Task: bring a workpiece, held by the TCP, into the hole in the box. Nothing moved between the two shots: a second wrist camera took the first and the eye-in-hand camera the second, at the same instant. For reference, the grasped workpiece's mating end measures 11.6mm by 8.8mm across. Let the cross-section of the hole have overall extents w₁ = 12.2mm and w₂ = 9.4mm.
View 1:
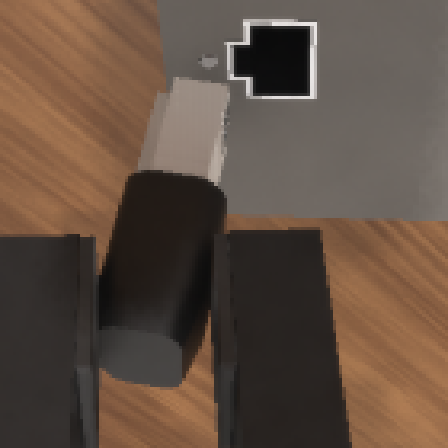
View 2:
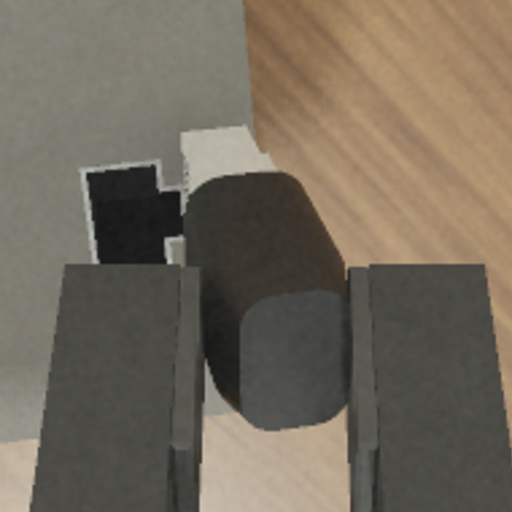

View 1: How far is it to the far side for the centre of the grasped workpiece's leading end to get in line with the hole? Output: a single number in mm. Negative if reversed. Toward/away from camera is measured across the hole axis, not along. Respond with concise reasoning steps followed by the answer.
View 1: tip at [202, 109], hole at [280, 61]
View 2: tip at [214, 179], hole at [127, 219]
Let g be the gap along the axis, d the offset away from view 1's camera, and s the offset to the right in view 1
s ≈ -8.9 mm
In view 1 it looks 6.4 mm out along the axis: 0.73 g + 0.68 d + 0.03 s = 6.4
In view 2 it looks -3.3 mm out along the axis: 0.5 g - 0.86 d - 0.04 s = -3.3
Solving: g = 3.4 mm, d = 6.2 mm
So: -6.2
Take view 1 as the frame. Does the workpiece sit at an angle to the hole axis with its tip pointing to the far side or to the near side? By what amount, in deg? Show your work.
Tip at [202, 109]
30 mm back along its center line: [150, 319]
If it were straight, that would be at [179, 317]
The difference has a component of 7.1 px to the far side
At about 4.68 px/mm, that's 7.1 / 4.68 = 1.5 mm
Its tail end leans asin(1.5 / 30) = 3° that way, so its tip points to the near side
So: 3° to the near side
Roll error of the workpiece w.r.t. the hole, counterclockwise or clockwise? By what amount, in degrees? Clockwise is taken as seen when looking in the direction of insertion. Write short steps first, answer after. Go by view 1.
Across its tip, its midline runs from [167, 104] to [237, 115]
Matched to the hole, that would run from [167, 105] to [237, 113]
So it's rolled about 4° clockwise
So: 4° clockwise
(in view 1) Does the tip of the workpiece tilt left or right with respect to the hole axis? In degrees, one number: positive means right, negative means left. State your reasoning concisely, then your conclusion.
Tip at [202, 109]
30 mm back along its center line: [150, 319]
If it were straight, that would be at [179, 317]
The difference has a component of 29.5 px left
At about 8.97 px/mm, that's 29.5 / 8.97 = 3.3 mm
Its tail end leans asin(3.3 / 30) = 6° that way, so its tip points right
So: 6
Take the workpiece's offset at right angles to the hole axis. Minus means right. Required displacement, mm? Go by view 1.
-8.9 mm
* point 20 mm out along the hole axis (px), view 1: [271, 194]
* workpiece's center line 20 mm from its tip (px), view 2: [257, 274]
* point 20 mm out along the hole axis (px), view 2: [134, 326]
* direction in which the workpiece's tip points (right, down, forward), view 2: [-0.23, -0.36, 0.91]
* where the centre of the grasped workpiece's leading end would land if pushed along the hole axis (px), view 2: [212, 164]
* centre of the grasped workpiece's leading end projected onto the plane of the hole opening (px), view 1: [204, 89]
